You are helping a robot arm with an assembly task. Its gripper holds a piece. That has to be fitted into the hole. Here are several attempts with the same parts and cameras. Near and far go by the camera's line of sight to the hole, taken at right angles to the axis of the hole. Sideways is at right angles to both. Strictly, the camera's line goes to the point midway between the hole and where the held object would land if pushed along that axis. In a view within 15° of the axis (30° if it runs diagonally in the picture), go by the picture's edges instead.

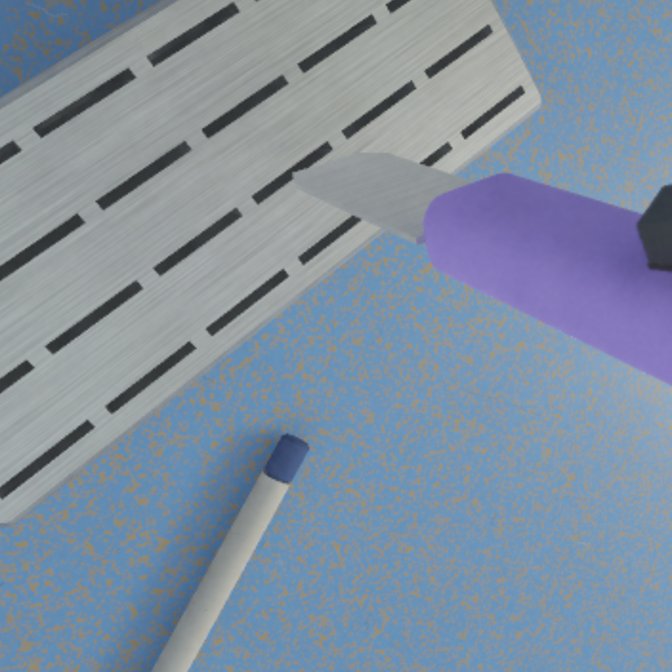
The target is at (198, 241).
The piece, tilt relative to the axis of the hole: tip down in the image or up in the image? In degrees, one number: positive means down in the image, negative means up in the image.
-6

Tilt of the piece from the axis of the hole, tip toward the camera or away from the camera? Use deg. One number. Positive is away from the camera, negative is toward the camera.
-7

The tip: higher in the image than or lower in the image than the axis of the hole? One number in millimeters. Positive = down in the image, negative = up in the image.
-24.4

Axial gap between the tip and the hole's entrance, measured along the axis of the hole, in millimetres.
Can't tell exactly from nearly end-on: roughly 12 to 35 mm. A side view would settle it.

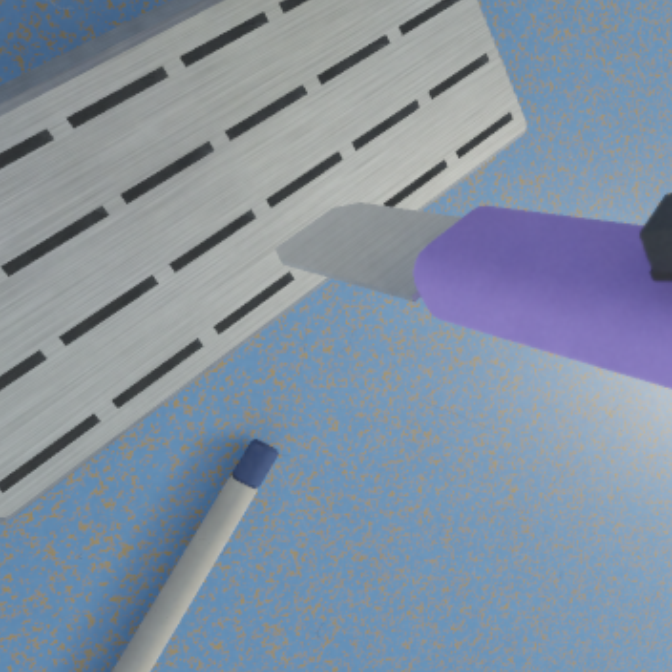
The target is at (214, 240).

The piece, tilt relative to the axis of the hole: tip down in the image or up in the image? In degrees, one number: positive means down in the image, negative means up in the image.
0

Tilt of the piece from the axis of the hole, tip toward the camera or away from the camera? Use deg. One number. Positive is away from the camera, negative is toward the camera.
0

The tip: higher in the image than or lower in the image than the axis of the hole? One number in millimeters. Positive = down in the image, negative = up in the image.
-7.4
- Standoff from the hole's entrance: 28.4 mm

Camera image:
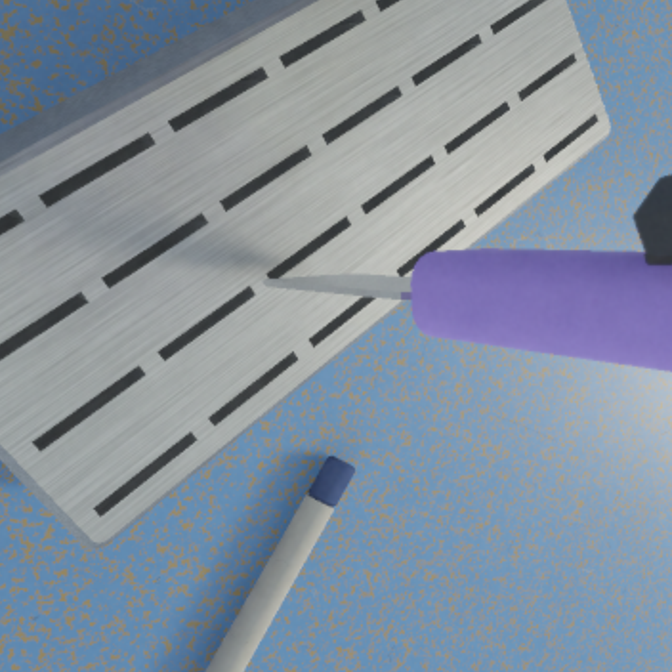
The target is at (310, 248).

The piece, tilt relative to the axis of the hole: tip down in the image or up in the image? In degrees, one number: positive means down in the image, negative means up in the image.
5

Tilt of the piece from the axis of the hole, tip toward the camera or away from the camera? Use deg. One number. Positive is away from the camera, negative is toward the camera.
0

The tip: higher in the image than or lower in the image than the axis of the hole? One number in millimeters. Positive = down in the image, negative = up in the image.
7.2
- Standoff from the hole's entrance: 4.8 mm

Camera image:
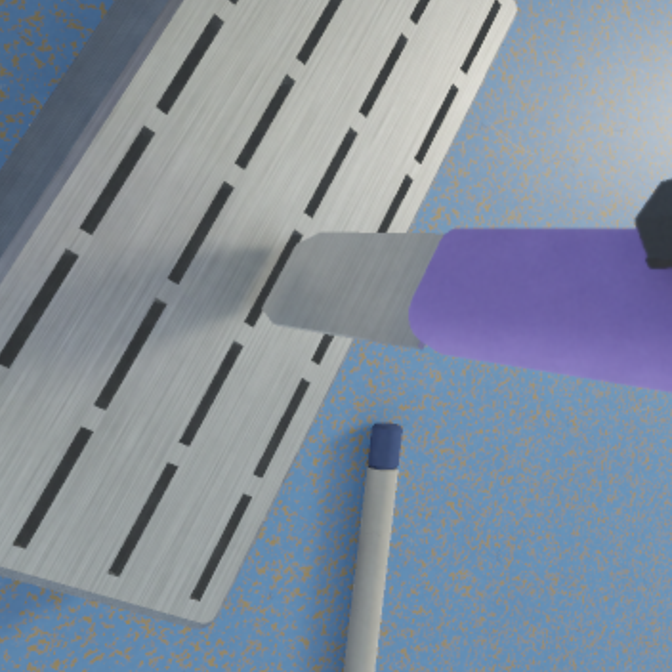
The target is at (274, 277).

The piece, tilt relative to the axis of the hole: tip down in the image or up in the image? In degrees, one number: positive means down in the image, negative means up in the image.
0

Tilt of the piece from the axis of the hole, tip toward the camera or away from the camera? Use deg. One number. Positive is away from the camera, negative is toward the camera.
0

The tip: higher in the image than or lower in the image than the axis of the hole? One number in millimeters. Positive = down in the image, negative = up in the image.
-0.4
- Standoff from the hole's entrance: 2.3 mm

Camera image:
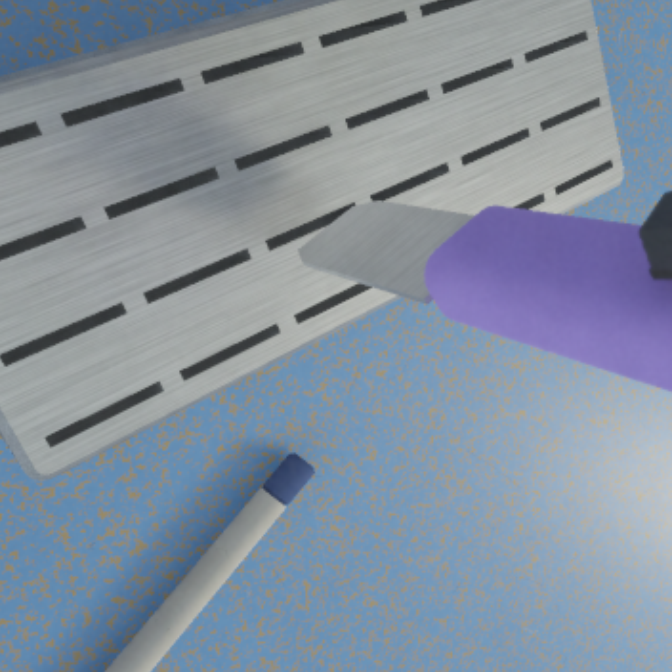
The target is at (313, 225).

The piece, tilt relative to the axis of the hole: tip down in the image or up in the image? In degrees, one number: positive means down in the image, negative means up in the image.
0

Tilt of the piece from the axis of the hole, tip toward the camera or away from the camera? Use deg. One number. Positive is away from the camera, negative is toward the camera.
1

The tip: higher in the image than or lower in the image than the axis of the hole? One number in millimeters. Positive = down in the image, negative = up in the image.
0.0
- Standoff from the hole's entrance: 6.7 mm

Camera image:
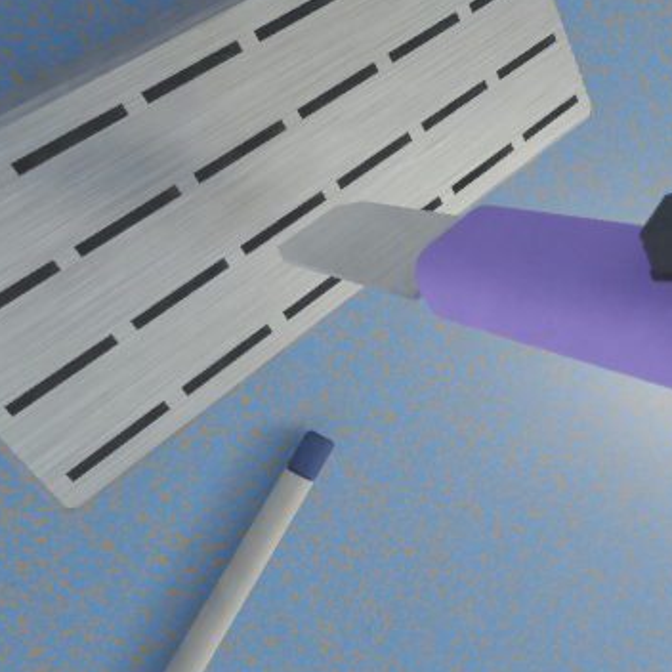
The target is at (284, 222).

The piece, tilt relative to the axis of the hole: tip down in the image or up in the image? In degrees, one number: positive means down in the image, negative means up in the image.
0

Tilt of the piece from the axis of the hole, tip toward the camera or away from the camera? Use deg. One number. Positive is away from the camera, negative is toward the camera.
0

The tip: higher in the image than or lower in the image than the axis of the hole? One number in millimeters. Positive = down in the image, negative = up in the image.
0.0
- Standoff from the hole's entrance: 11.3 mm

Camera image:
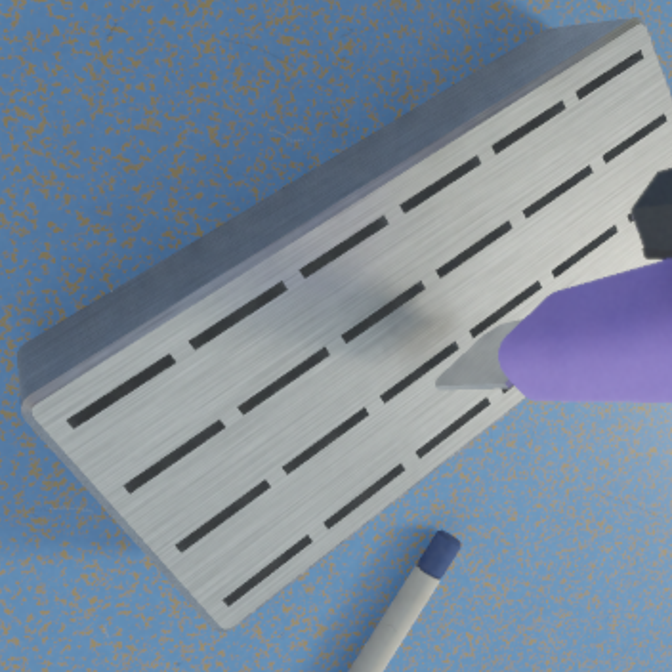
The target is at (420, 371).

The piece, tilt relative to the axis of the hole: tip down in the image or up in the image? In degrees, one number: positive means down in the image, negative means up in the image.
9

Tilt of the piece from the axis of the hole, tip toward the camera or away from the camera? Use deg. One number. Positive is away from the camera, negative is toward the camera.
17

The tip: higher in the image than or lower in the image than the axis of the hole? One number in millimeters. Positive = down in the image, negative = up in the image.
-8.0
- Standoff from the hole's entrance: 6.5 mm
